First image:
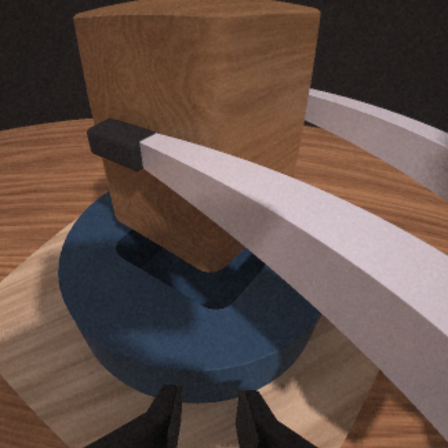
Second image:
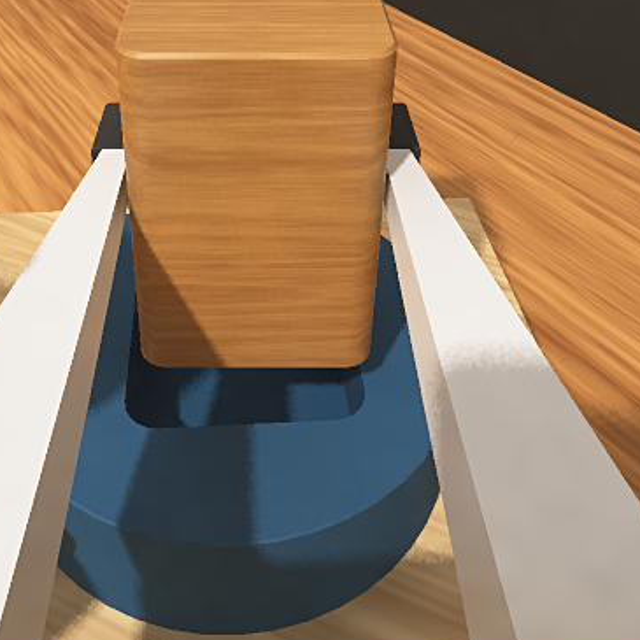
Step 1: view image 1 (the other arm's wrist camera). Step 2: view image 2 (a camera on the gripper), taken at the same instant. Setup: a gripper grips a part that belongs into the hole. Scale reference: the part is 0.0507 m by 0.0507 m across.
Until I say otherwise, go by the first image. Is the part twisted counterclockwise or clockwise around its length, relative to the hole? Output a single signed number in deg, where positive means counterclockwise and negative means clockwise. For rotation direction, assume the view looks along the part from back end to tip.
-3.2
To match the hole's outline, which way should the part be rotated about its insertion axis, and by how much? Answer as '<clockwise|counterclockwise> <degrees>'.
counterclockwise 3.2
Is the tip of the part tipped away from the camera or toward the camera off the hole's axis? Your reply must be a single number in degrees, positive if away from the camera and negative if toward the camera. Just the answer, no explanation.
0.0
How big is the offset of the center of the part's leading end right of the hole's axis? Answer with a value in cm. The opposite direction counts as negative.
-0.04
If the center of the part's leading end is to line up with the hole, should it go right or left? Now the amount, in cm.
right, 0.04 cm
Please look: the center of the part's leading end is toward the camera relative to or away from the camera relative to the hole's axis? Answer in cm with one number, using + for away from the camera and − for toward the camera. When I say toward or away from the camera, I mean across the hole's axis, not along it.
0.47
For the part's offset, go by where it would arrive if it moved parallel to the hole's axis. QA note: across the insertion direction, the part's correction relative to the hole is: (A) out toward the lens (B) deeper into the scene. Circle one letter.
A
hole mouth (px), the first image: (203, 237)
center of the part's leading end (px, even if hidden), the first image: (202, 208)
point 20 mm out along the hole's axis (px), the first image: (203, 197)
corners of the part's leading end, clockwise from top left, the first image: (112, 216), (195, 162), (290, 205), (212, 277)
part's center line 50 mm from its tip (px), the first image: (200, 83)
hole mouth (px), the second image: (242, 331)
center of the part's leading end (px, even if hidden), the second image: (255, 288)
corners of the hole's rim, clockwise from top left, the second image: (138, 262), (336, 254), (370, 418), (121, 430)
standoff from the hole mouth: 1.10 cm
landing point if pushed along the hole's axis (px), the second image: (255, 321)
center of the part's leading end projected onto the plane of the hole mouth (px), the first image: (202, 229)
